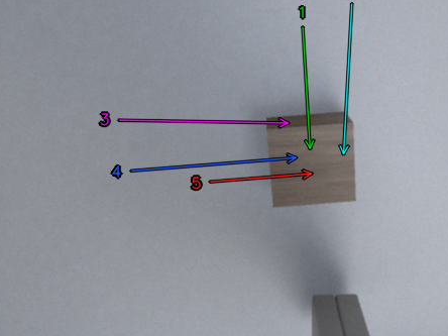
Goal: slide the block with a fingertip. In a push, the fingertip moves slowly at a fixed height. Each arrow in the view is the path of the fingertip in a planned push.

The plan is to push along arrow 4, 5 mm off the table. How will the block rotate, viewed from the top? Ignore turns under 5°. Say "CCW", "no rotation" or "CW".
no rotation
